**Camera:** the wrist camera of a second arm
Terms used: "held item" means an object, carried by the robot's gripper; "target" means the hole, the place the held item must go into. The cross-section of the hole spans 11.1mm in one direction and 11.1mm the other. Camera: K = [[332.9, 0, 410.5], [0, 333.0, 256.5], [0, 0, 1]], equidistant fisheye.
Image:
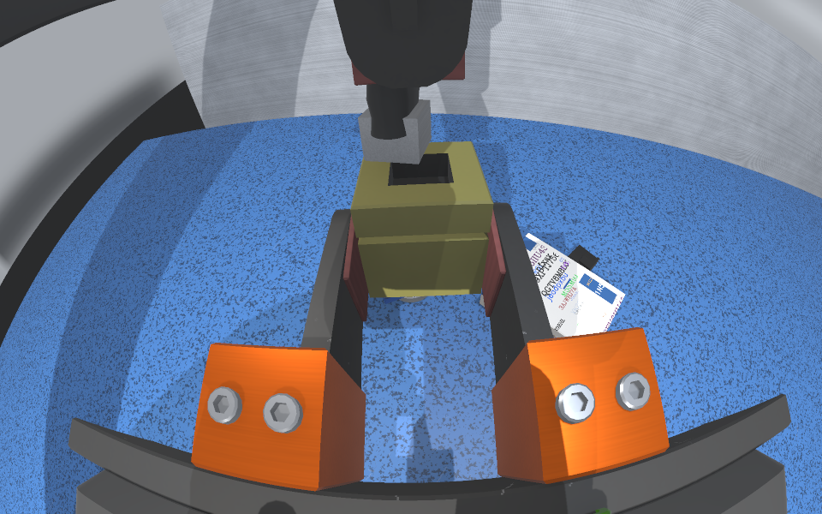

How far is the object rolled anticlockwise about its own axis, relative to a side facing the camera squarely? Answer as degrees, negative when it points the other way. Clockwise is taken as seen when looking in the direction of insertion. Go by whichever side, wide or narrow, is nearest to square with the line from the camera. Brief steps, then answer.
Across its tip, its midline runs from (375, 149) to (424, 151)
Square to the camera, that would run from (373, 152) to (425, 148)
So it's rolled about 18° clockwise
So: -18
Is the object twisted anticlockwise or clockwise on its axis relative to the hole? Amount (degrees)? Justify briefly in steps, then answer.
Across its tip, its midline runs from (375, 149) to (424, 151)
Matched to the hole, that would run from (373, 152) to (425, 149)
So it's rolled about 14° clockwise
So: clockwise, 14°
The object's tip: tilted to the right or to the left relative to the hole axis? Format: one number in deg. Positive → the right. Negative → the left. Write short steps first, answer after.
Tip at (399, 150)
10 mm back along its center line: (394, 98)
If it were straight, that would be at (394, 98)
The difference has a component of 0.0 px to the left
At about 5.98 px/mm, that's 0.0 / 5.98 = 0.0 mm
Its tail end leans asin(0.0 / 10) = 0° that way
So: 0
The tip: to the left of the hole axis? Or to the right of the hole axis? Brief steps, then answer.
Tip at (399, 150), hole at (420, 168)
Gap along the axis ≈ 2.6 mm
Pushed straight in, it lands at (400, 162)
Its miss has a component of 19.4 px to the left
Scale that way ≈ 5.47 px/mm
Offset = 19.4 / 5.47 = 3.5 mm
So: left
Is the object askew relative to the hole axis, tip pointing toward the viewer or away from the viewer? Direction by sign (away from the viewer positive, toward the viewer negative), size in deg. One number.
0
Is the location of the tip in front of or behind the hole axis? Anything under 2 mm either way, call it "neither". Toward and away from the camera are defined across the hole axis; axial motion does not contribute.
behind
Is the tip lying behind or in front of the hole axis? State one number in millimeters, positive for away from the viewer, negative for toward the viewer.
2.4
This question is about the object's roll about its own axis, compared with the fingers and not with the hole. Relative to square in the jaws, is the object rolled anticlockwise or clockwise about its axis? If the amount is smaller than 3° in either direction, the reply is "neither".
clockwise
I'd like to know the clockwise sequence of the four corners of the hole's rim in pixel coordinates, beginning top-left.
(391, 155), (447, 153), (454, 182), (387, 185)
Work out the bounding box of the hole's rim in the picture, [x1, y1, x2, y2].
[387, 153, 454, 185]
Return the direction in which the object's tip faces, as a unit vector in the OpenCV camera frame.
[0.06, 0.71, 0.70]
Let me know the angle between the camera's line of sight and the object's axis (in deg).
64°
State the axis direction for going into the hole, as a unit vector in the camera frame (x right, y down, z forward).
[0.06, 0.71, 0.70]
